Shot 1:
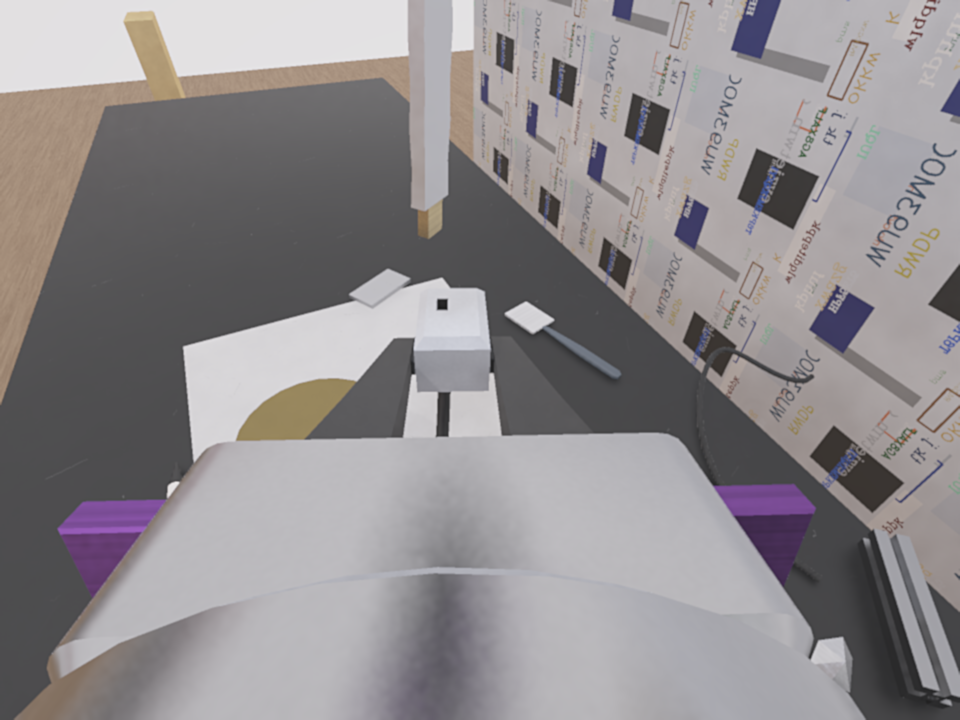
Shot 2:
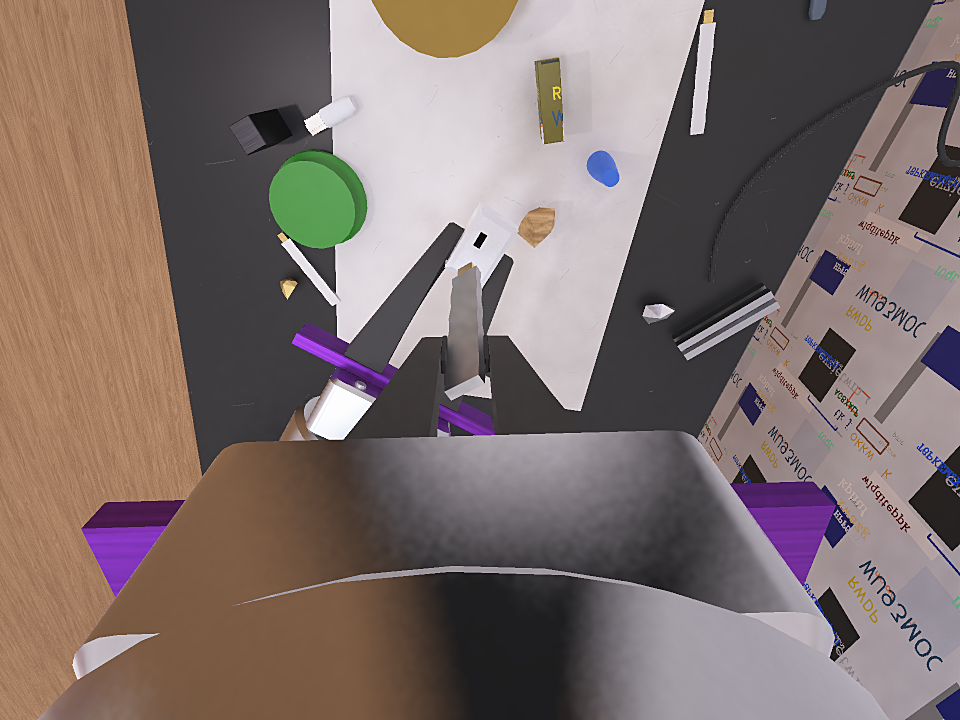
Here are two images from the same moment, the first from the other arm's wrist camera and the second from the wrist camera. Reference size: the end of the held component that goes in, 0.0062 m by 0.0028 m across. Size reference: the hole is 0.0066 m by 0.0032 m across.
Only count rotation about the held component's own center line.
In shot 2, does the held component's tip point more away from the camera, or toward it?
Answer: Away
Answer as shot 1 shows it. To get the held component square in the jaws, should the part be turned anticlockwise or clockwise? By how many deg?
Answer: 29.9° clockwise
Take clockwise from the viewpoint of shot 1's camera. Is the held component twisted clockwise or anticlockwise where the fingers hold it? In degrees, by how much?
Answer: 29.9° anticlockwise
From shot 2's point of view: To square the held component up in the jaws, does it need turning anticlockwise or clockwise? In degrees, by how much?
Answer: 29.9° clockwise
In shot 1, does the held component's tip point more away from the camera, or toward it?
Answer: Away
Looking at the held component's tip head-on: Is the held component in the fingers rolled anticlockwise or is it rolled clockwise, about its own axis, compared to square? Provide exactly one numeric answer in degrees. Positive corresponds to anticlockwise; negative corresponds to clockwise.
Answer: -29.9
